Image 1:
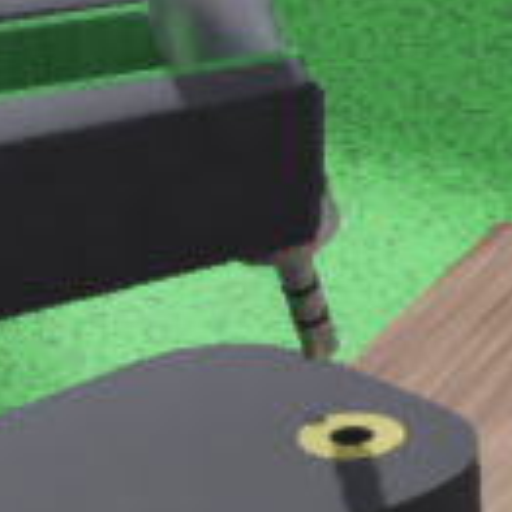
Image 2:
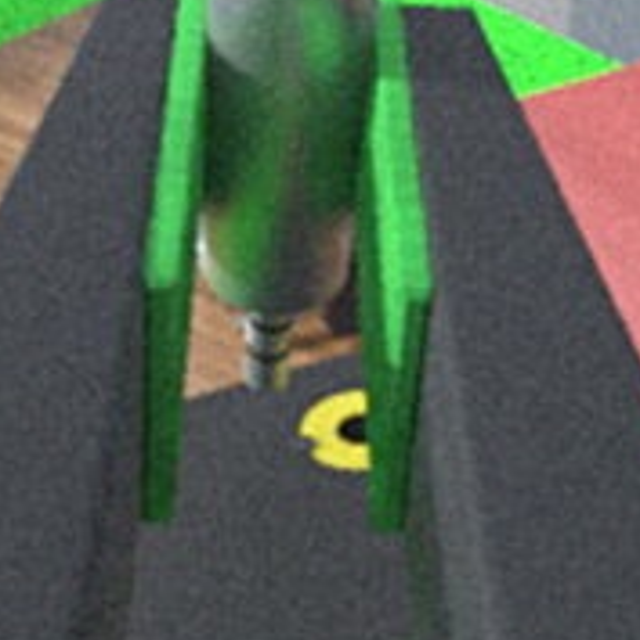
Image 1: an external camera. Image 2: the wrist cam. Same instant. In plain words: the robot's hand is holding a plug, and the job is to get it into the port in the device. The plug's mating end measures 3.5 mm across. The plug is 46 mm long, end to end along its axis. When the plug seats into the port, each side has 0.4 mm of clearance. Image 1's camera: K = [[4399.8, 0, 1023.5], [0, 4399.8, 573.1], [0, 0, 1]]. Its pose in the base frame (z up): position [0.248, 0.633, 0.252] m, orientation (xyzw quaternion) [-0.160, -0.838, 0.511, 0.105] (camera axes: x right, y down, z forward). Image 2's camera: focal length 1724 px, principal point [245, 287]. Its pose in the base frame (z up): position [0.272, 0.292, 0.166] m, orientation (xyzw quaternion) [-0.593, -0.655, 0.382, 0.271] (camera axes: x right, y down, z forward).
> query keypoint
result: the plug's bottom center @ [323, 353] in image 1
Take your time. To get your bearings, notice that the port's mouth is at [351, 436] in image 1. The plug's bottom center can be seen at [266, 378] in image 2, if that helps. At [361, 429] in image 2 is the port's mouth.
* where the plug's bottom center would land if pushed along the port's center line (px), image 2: [272, 431]
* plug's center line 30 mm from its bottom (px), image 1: [235, 85]
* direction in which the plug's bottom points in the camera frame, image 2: [-0.03, 0.65, 0.76]
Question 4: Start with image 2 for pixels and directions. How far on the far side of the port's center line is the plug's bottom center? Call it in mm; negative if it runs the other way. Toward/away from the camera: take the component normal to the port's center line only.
0.7
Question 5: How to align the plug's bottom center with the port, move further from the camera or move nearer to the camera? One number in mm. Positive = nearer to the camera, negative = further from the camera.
0.7
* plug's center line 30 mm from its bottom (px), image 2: [285, 97]
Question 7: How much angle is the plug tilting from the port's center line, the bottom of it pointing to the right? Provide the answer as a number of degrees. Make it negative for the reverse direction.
-7
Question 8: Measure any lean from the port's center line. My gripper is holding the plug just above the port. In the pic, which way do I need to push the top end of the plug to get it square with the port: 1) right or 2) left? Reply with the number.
2
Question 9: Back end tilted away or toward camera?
toward
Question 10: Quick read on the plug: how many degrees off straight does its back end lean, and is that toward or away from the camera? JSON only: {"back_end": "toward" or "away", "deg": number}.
{"back_end": "toward", "deg": 16}
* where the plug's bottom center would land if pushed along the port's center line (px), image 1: [326, 406]
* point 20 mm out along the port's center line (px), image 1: [338, 231]
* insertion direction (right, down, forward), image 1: [-0.01, 0.89, 0.46]
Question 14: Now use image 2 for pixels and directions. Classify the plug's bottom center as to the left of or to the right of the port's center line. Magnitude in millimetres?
left, 7.0 mm
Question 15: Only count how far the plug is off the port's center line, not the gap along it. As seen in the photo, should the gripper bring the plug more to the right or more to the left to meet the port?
It should bring it more to the right.
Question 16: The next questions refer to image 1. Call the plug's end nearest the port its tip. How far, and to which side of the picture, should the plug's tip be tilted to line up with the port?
12° to the left
